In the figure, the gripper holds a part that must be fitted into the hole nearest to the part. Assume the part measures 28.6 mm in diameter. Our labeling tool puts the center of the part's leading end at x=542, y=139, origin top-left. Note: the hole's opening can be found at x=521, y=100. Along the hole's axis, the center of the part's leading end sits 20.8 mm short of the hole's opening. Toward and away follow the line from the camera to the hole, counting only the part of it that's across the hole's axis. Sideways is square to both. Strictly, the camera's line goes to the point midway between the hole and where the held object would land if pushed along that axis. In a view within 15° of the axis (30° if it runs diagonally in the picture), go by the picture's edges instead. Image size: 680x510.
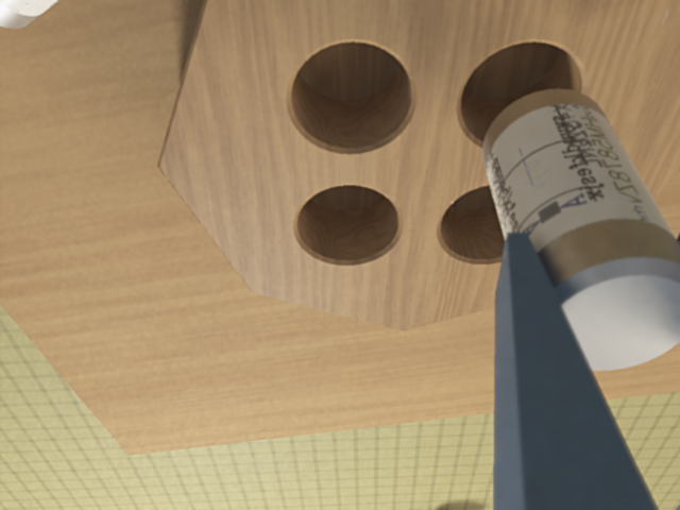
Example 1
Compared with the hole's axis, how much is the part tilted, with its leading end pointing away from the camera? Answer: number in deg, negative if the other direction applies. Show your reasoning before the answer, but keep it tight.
If it were straight, the part would be seen about 39° from end-on
It's seen about 37° from end-on
Its back end leans 39 - 37 = 2° nearer to the camera, so its leading end points further from the camera
Answer: 2
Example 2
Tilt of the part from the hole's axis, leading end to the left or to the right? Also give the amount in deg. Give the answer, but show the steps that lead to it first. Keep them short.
Leading end at x=542, y=139
50 mm back along its center line: x=606, y=293
If it were straight, that would be at x=609, y=299
The difference has a component of 1.0 px to the left
At about 5.92 px/mm, that's 1.0 / 5.92 = 0.2 mm
Its back end leans asin(0.2 / 50) = 0° that way
Answer: 0°
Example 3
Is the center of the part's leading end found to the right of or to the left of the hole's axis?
Right
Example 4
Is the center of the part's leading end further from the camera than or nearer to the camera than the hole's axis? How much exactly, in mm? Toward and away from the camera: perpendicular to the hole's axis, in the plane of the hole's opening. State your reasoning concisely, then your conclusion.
Leading end at x=542, y=139, hole at x=521, y=100
Gap along the axis ≈ 20.8 mm
Pushed straight in, it lands at x=522, y=92
Its miss has a component of 6.6 px nearer to the camera
Scale that way ≈ 3.18 px/mm
Offset = 6.6 / 3.18 = 2.1 mm
Answer: 2.1 mm nearer
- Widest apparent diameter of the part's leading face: 110 px
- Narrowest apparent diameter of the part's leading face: 83 px
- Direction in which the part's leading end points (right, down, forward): [0.00, -0.68, 0.73]
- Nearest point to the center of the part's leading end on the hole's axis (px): x=541, y=147
